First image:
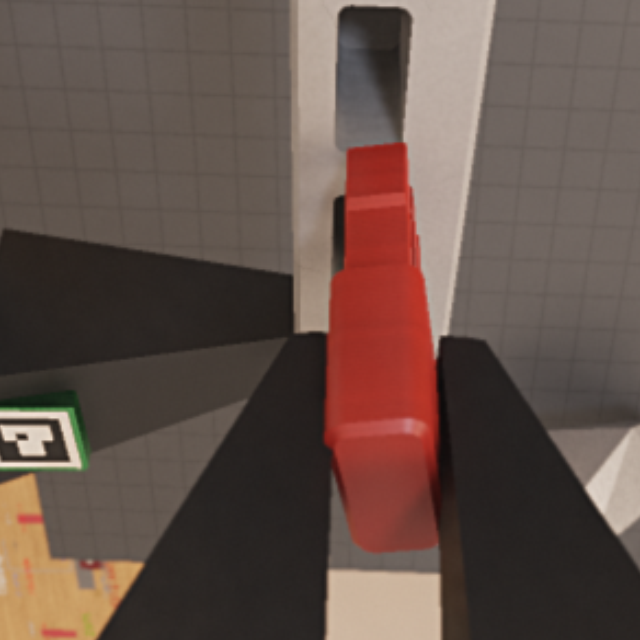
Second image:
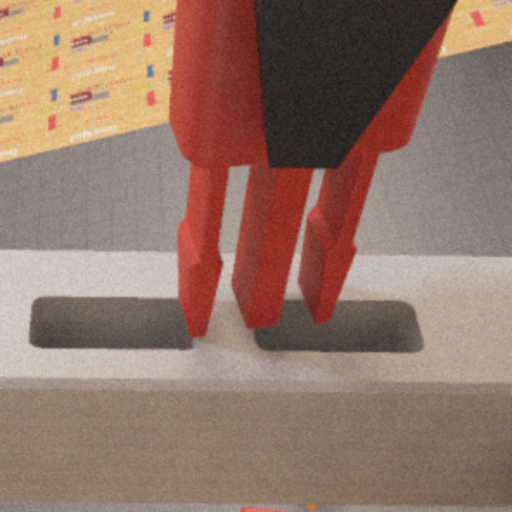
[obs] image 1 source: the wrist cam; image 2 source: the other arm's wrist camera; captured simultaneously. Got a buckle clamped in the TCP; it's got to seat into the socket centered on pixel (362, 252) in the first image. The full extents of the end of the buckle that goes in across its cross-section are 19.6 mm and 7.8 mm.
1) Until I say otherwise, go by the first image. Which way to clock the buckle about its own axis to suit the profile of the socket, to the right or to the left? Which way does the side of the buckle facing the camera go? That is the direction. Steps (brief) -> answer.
Across its tip, its midline runs from (356, 201) to (413, 195)
Matched to the socket, that would run from (356, 197) to (413, 199)
So it's rolled about 10° to the left
Final answer: Right
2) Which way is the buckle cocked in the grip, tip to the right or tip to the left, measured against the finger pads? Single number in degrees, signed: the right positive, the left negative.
0
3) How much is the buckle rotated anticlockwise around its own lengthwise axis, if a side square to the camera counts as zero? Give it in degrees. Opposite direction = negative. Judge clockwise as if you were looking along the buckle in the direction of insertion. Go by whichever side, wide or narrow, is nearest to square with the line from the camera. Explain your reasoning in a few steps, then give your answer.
Across its tip, its midline runs from (356, 201) to (413, 195)
Square to the camera, that would run from (356, 198) to (413, 197)
So it's rolled about 7° anticlockwise
Final answer: 7
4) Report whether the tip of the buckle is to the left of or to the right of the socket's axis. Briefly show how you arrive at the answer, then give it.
Tip at (385, 198), socket at (362, 252)
Gap along the axis ≈ 0.2 mm
Pushed straight in, it lands at (385, 197)
Its miss has a component of 22.1 px to the right
Scale that way ≈ 7.25 px/mm
Offset = 22.1 / 7.25 = 3.0 mm
Final answer: Right
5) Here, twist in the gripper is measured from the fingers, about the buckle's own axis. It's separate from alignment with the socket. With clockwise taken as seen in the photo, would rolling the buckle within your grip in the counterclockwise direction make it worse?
Yes
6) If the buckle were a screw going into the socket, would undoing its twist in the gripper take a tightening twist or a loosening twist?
It would take a tightening twist of 10 degrees.
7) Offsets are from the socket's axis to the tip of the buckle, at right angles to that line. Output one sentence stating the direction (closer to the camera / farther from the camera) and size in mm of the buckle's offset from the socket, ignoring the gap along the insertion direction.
The buckle is 10.0 mm closer to the camera.
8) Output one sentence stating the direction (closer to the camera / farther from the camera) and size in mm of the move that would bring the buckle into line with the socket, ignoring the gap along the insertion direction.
Move it 10.0 mm farther from the camera.
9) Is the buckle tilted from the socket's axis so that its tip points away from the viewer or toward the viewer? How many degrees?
1° toward
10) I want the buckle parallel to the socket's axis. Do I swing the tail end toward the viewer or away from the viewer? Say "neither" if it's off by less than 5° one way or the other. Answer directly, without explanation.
neither
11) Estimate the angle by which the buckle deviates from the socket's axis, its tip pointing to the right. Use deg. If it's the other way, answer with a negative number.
0
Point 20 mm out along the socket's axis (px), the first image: (361, 357)
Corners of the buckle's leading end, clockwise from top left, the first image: (346, 148), (406, 141), (420, 244), (365, 249)
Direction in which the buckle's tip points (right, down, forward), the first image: [-0.01, -0.77, 0.64]
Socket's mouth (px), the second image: (336, 325)
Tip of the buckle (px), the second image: (252, 307)
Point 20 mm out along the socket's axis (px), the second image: (376, 192)
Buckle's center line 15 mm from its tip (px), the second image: (272, 210)
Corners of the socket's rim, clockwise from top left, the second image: (249, 298), (412, 300), (427, 353), (255, 351)
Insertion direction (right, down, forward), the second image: [-0.02, 0.61, 0.79]
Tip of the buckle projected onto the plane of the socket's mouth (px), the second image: (252, 309)
